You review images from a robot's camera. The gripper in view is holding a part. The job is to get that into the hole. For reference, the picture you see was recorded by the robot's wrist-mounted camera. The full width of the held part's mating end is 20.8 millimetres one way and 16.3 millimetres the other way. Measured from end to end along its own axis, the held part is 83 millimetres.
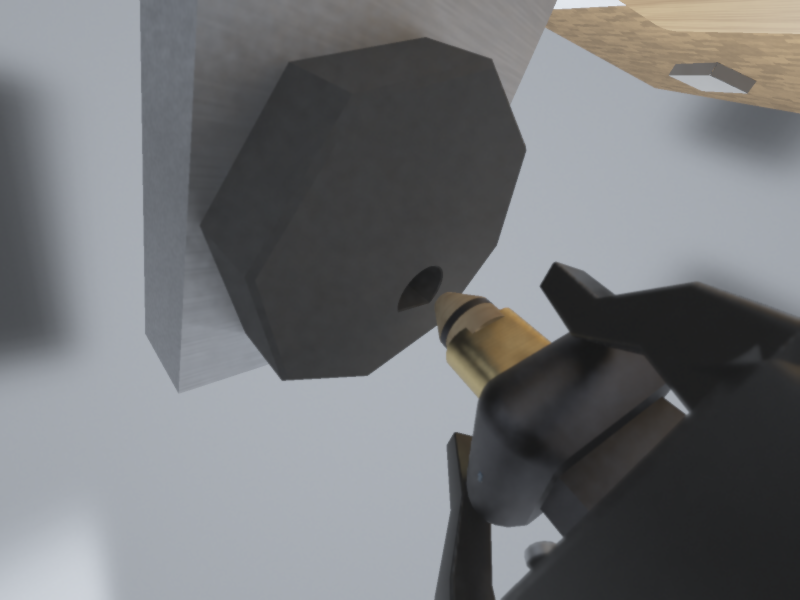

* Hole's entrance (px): (421, 292)
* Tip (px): (444, 302)
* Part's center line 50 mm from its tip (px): (557, 411)
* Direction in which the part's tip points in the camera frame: [-0.51, -0.57, 0.64]
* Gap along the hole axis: 9 mm
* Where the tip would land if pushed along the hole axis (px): (427, 288)
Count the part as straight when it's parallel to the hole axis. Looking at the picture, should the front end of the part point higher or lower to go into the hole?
lower
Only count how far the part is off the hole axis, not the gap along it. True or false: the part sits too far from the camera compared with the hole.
True
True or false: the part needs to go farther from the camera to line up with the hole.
False
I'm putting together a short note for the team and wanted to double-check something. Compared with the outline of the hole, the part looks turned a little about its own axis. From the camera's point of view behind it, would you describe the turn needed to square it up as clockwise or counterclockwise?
Clockwise
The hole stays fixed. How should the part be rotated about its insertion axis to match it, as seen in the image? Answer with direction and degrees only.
clockwise 26 degrees
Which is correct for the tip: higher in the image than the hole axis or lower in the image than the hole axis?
Higher
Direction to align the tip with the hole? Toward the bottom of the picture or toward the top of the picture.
Down
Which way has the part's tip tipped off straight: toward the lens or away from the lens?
Away from the lens, by 12°.
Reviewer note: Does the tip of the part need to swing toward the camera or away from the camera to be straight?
The tip needs to swing 12° toward the camera.
